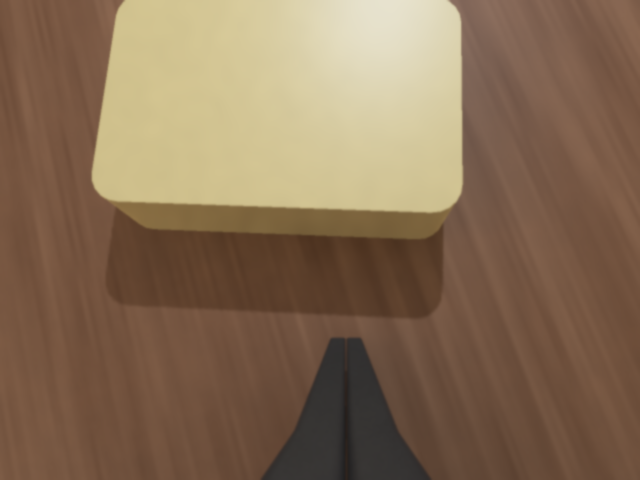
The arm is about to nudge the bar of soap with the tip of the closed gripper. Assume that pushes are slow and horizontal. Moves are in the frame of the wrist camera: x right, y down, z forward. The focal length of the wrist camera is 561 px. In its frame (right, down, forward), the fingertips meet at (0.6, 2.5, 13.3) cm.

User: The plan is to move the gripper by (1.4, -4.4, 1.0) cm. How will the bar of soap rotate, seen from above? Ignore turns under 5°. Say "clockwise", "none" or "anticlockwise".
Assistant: anticlockwise

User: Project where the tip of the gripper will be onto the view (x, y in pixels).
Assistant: (400, 167)

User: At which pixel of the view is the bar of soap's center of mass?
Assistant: (285, 118)

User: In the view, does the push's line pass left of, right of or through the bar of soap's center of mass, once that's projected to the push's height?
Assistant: Right of it

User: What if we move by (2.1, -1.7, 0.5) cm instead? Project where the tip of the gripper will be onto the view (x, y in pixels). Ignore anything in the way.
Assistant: (432, 273)

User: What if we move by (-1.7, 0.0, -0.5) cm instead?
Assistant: (271, 351)
